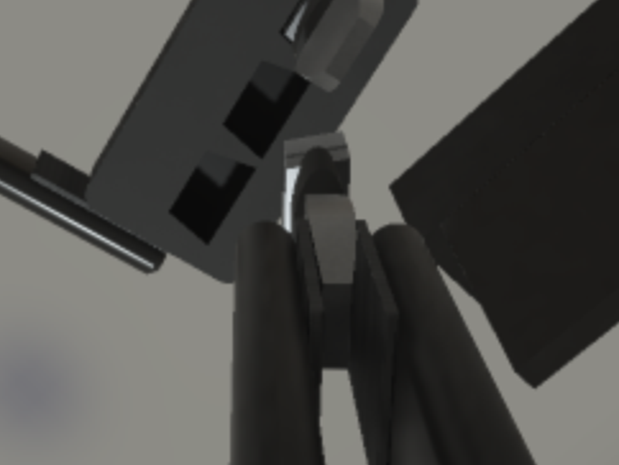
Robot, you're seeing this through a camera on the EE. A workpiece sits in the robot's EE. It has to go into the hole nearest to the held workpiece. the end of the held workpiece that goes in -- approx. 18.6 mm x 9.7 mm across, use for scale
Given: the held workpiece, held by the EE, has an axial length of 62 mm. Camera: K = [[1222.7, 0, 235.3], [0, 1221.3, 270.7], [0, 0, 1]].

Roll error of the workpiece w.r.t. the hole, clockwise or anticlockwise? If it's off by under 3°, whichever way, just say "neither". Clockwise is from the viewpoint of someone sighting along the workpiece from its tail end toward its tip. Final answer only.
Anticlockwise

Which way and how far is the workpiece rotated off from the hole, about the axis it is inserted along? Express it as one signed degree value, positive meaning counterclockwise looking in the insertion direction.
+31°

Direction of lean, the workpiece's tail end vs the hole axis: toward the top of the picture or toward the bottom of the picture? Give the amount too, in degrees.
Down, 1°

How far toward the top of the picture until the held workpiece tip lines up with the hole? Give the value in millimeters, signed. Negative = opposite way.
+0.3

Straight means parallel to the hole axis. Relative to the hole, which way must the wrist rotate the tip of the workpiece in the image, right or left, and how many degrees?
Left, 3 degrees

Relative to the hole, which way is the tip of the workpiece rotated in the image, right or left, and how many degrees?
Right, 3 degrees
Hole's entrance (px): (264, 106)
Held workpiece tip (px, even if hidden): (310, 183)
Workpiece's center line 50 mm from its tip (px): (329, 290)

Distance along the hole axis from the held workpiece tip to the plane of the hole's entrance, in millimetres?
Unclear when looking along the axis: probably 51 to 79 mm. A side view would settle it.
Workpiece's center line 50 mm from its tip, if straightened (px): (346, 285)
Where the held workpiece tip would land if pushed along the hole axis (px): (284, 107)
